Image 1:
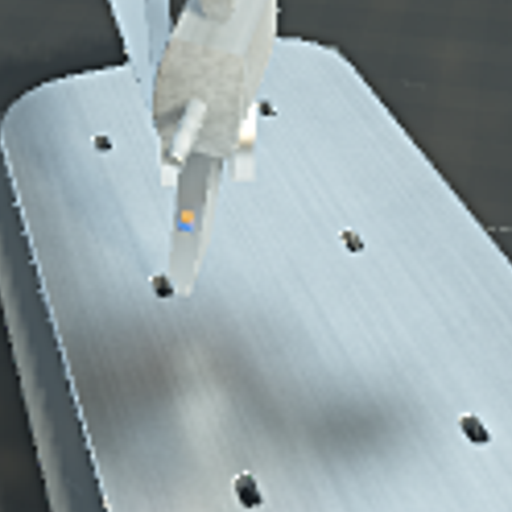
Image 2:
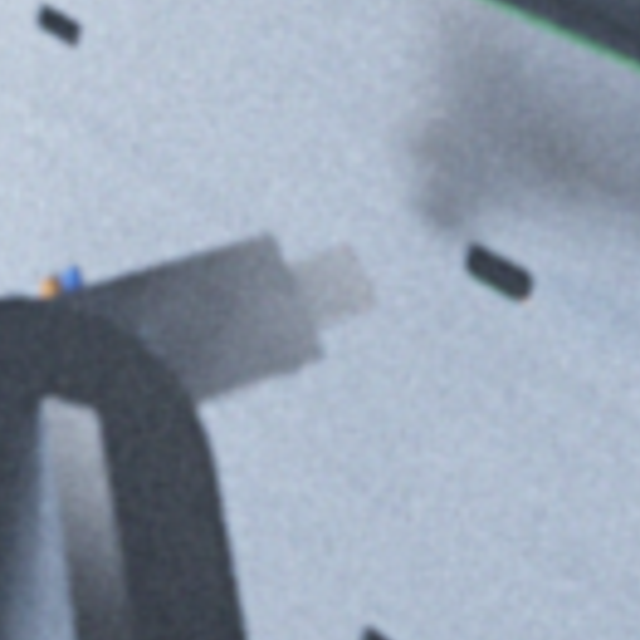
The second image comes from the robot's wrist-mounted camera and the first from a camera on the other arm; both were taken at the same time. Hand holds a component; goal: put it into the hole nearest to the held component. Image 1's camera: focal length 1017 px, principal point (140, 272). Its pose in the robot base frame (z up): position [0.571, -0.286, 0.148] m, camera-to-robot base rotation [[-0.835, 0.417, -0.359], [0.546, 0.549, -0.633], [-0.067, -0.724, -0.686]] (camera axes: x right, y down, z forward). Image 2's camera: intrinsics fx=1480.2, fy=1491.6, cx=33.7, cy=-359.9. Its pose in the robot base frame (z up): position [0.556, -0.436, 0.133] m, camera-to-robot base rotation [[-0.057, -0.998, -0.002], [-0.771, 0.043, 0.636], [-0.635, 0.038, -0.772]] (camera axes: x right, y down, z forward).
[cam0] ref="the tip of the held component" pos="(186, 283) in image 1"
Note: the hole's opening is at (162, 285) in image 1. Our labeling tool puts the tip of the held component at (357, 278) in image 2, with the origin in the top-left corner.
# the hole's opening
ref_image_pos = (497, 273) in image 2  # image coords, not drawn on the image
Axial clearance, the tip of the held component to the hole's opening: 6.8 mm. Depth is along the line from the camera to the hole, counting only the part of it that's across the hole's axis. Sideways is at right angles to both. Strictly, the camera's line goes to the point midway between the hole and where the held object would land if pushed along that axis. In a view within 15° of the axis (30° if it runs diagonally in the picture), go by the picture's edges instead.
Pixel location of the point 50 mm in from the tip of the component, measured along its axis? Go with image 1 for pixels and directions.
(215, 63)
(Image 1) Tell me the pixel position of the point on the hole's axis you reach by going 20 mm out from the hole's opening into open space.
(155, 192)
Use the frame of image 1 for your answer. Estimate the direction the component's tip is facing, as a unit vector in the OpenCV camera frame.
[-0.03, 0.52, 0.86]
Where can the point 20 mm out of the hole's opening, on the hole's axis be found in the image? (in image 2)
(373, 390)
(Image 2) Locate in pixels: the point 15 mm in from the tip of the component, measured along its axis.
(201, 328)
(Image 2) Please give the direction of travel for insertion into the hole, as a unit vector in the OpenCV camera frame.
[0.63, -0.04, 0.77]
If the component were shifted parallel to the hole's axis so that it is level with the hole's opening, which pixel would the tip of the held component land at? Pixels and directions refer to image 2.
(398, 245)
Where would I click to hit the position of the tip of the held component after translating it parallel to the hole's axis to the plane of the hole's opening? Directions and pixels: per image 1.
(187, 313)
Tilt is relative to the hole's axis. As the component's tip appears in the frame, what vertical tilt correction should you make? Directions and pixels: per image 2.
Tip tilted up
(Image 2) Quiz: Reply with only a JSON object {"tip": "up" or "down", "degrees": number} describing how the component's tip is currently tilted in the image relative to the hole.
{"tip": "down", "degrees": 14}
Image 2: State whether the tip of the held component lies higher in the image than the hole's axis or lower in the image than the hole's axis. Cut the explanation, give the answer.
higher
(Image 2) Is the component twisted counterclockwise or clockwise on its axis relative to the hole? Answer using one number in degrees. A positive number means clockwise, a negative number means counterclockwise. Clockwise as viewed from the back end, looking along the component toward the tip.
+35
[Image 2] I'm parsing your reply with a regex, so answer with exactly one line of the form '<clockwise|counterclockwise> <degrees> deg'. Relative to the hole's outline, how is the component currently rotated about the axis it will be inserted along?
clockwise 35 deg
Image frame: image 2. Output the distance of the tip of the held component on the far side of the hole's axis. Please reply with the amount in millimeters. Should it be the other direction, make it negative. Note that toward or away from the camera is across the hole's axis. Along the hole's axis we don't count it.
+5.4
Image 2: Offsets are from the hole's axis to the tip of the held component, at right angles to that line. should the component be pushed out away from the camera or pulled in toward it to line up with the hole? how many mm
pulled in toward the camera, 5.4 mm
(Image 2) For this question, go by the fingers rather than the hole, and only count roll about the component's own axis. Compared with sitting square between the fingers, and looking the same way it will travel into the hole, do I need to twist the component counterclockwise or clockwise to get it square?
counterclockwise
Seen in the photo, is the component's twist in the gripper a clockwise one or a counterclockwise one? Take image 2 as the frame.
It's a clockwise twist.
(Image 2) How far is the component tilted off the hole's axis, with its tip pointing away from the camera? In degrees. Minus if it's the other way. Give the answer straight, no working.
-9
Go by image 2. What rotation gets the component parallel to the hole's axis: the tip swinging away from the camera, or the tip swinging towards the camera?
away
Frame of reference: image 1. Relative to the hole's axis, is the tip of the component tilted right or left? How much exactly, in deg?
left, 5°
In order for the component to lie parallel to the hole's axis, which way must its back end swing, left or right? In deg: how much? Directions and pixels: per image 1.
left, 5°
